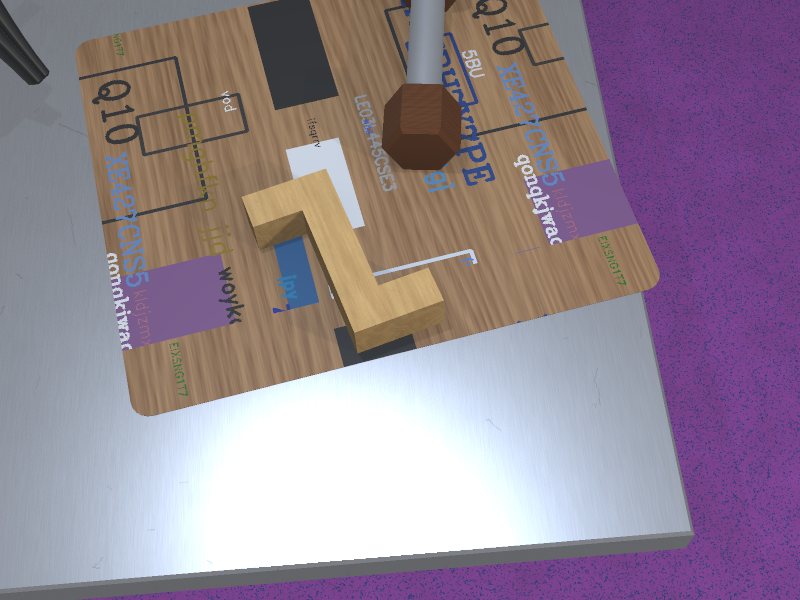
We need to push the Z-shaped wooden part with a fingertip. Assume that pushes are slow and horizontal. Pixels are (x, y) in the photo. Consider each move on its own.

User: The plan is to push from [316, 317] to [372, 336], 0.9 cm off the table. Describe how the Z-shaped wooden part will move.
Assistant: It slides, and turns counterclockwise by about 10° (seen from above).

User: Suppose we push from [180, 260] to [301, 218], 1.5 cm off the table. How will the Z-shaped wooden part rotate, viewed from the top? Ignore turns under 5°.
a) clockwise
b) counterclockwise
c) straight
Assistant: a

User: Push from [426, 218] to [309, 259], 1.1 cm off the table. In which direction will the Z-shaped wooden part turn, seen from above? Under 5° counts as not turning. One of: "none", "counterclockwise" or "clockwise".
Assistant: counterclockwise

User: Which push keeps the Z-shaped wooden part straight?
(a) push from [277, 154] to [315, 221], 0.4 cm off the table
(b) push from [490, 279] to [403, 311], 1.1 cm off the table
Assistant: (a)

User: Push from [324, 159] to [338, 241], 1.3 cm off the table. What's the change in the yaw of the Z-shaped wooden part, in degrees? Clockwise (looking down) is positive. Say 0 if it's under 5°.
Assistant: 0

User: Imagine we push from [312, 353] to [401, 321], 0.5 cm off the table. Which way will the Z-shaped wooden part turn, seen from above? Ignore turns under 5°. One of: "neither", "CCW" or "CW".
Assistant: CCW

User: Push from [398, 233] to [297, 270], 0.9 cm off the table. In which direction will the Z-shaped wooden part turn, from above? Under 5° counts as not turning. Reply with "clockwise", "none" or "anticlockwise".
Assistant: anticlockwise

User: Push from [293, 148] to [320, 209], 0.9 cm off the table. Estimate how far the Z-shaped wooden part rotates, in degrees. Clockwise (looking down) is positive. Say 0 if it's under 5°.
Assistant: 0

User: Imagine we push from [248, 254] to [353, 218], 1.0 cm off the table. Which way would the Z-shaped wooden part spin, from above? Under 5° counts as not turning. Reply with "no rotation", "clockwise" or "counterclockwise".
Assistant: clockwise

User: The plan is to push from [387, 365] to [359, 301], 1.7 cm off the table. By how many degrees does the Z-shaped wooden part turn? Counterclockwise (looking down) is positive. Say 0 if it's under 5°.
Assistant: 0

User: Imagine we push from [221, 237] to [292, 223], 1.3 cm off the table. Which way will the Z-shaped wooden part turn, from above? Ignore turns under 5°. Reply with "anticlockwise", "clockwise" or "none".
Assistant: clockwise

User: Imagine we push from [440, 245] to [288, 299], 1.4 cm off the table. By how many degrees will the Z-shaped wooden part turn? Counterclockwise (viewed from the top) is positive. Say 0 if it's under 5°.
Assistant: -33
